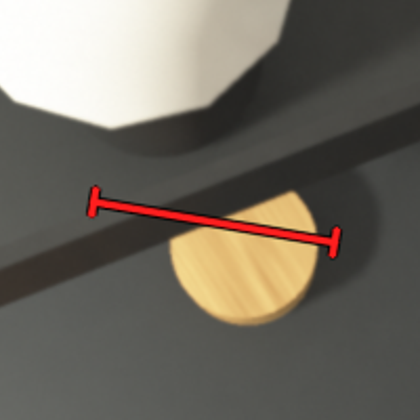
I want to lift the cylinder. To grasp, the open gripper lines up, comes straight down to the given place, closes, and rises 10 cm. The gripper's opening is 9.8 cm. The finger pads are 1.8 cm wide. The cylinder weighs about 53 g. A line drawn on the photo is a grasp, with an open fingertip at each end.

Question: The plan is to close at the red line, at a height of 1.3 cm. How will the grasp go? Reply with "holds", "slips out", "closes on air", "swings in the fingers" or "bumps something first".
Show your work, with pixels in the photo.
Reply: Open fingertips: [93, 201] and [334, 242]
Way in: clear.
The fingers overlap it by 2.3 cm from their tips.
Width at the pads: 5.5 cm
Once gripped, the pads press on it head-on.
Weight: about 53 g
Center of mass: [246, 251], 1.0 cm horizontally from the middle of where it's gripped
The pads can hold that.
Answer: holds
